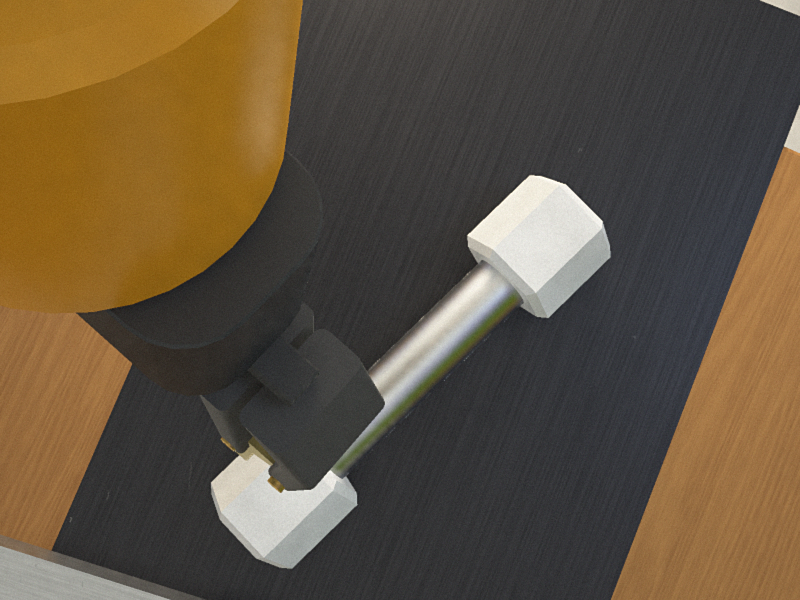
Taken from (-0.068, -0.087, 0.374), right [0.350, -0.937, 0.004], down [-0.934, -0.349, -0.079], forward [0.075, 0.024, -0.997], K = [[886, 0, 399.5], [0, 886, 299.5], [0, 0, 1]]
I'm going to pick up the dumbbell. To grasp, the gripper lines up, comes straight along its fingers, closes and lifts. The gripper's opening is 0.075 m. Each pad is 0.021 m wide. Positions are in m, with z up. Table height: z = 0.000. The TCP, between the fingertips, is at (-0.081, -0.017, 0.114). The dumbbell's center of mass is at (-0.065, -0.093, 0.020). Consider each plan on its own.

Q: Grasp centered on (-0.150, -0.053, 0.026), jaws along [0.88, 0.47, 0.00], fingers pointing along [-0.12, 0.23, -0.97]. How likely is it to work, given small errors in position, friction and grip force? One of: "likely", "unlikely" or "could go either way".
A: unlikely

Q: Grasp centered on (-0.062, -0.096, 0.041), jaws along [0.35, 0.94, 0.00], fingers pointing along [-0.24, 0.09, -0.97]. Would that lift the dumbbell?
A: No
